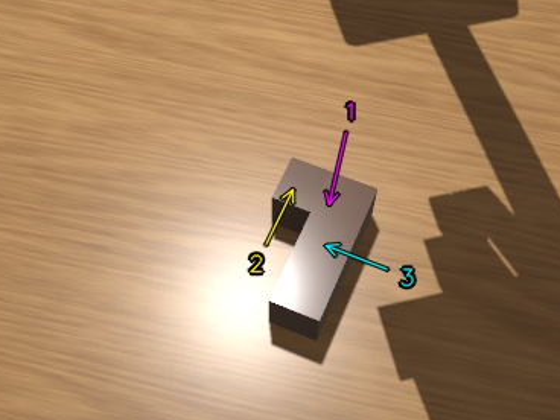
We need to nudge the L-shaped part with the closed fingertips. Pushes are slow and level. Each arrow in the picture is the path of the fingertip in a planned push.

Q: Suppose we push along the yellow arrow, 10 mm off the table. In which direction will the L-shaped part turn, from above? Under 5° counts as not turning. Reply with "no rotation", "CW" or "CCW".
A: CW
